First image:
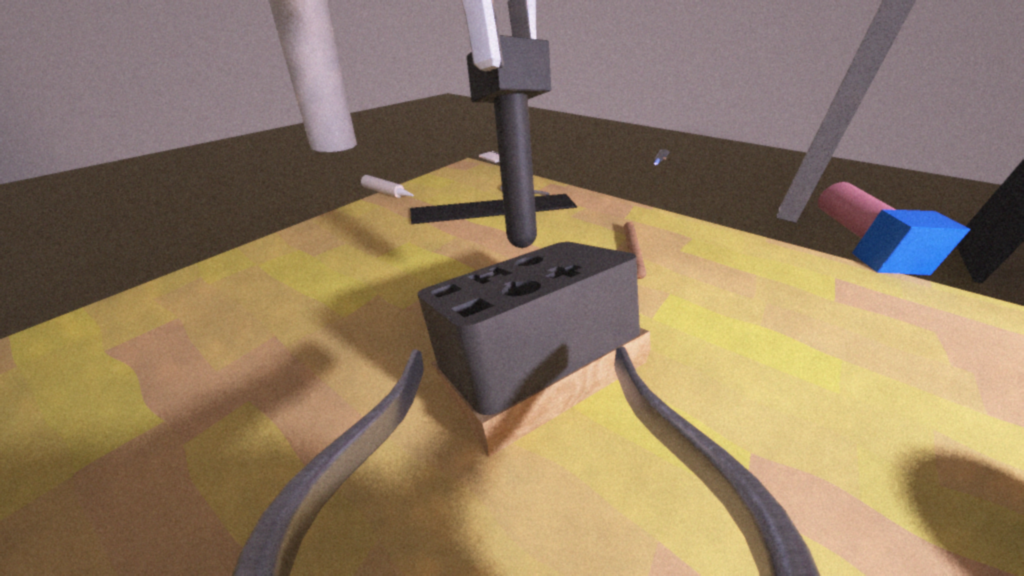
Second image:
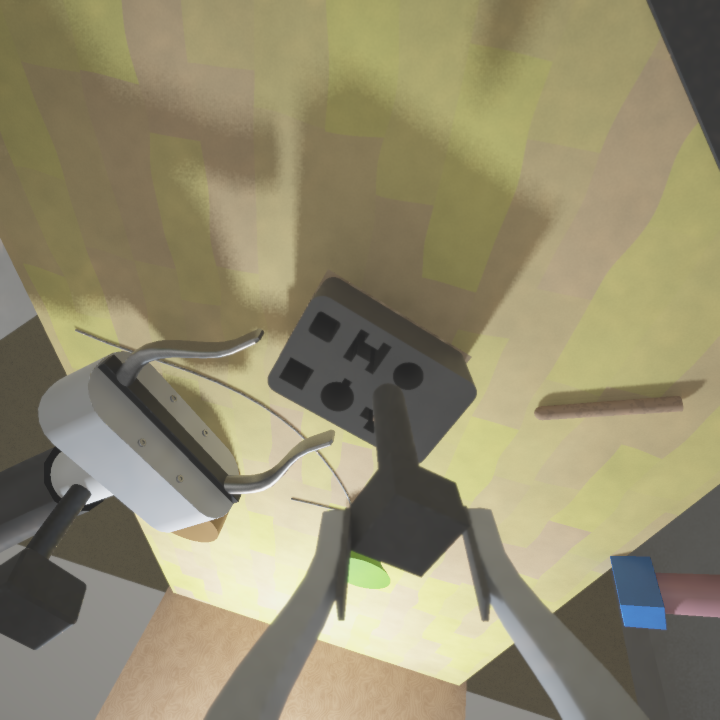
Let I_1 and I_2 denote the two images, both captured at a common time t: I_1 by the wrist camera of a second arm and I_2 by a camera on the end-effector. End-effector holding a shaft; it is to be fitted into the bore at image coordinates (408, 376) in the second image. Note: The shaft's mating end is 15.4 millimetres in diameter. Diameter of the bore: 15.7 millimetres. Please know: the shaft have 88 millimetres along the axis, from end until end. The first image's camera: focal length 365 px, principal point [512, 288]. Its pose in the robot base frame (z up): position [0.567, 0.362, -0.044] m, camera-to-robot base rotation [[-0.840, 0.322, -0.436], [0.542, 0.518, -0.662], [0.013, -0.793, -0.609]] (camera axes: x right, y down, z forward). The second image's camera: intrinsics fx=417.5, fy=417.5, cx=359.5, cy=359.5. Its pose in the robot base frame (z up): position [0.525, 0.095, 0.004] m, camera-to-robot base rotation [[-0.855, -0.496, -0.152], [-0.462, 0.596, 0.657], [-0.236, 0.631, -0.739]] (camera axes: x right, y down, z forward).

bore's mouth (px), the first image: [529, 261]
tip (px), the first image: [522, 247]
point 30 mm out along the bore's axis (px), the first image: [520, 206]
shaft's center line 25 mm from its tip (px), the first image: [518, 196]
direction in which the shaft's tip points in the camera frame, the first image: [0.09, 0.95, 0.30]
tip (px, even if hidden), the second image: [387, 391]
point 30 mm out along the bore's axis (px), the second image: [410, 405]
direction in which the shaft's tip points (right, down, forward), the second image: [-0.02, -0.44, 0.90]
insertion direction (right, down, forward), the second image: [0.07, -0.40, 0.92]
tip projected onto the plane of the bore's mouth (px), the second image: [387, 381]
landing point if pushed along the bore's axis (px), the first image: [526, 267]
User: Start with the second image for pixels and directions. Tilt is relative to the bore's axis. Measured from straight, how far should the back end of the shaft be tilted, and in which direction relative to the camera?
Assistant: 2.8°, toward the camera
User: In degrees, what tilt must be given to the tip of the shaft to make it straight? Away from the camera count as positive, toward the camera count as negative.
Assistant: +2.8°
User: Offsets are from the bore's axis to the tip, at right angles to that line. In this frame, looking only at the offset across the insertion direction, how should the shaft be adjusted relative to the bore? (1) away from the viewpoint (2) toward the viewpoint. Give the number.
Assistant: 2
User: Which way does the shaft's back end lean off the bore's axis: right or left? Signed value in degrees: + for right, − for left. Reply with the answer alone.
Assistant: 4.8
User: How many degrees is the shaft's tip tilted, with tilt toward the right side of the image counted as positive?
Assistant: -4.8°
